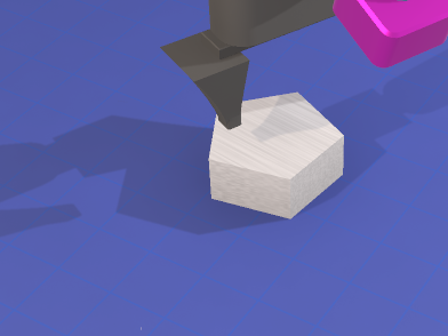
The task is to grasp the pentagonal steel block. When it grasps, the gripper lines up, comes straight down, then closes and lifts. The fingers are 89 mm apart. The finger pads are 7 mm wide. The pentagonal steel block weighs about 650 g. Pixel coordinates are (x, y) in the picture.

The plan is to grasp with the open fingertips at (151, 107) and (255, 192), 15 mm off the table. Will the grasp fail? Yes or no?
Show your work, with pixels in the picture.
Way in: a finger hits the pentagonal steel block at (263, 172).
Answer: Yes
